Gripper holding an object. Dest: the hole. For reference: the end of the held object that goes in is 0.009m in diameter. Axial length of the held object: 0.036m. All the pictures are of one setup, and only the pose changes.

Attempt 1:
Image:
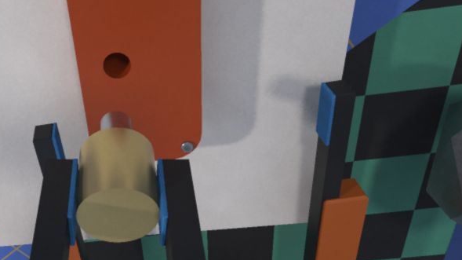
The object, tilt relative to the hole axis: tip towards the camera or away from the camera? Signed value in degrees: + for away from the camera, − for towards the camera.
-8.9
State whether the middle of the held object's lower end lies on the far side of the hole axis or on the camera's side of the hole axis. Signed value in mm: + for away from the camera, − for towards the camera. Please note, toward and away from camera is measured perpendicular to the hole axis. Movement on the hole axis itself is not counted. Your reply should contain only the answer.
5.3
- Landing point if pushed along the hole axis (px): [116, 80]
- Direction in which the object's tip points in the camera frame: [-0.02, -0.71, 0.71]

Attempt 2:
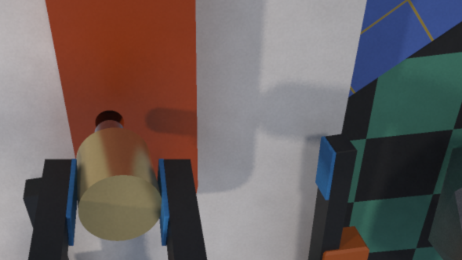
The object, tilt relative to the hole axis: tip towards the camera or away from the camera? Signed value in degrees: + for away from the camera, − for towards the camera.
1.5
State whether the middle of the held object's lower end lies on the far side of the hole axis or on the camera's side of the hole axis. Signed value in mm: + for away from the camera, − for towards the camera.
-3.6
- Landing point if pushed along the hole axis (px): [109, 113]
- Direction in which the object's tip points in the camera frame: [-0.09, -0.58, 0.81]

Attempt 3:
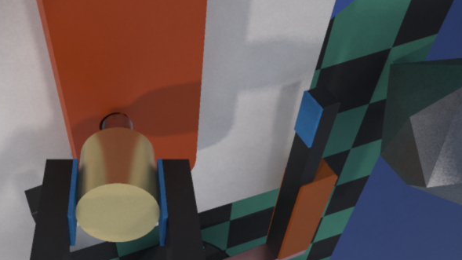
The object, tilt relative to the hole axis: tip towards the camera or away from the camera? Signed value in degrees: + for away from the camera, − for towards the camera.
13.5
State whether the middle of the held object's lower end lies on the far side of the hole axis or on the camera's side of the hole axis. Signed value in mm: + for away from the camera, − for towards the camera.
-1.6
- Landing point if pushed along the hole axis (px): [114, 119]
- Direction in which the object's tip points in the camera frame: [0.00, -0.66, 0.75]

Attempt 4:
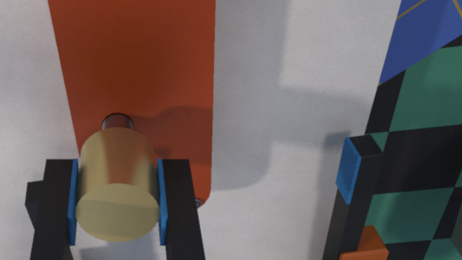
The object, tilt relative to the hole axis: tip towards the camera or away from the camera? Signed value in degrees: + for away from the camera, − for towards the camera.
0.0
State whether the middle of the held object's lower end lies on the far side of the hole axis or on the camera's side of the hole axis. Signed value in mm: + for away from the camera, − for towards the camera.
0.0
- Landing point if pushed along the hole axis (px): [117, 125]
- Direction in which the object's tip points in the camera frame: [0.00, -0.66, 0.75]
